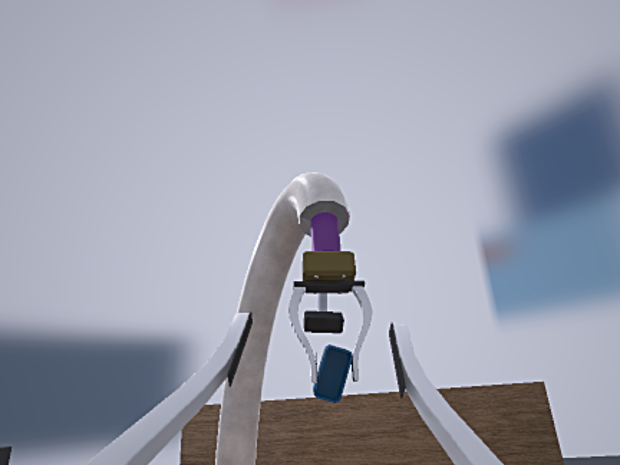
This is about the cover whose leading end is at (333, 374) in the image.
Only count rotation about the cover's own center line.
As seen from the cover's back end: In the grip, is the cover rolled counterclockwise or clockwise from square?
counterclockwise

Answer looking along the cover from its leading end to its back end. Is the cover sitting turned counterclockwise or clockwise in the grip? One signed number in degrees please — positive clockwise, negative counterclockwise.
17

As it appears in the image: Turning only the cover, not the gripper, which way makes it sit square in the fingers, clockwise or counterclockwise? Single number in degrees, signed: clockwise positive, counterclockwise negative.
-17

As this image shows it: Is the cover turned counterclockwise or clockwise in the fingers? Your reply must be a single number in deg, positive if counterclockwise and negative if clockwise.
-17
